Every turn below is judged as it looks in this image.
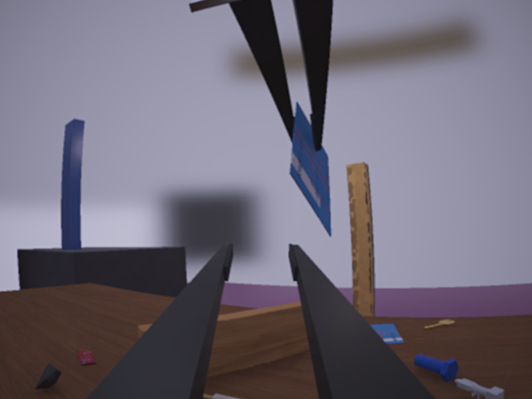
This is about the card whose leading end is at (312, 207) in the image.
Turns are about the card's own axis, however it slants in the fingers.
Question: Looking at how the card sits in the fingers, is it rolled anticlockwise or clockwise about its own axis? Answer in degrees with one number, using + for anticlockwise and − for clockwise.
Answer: 19
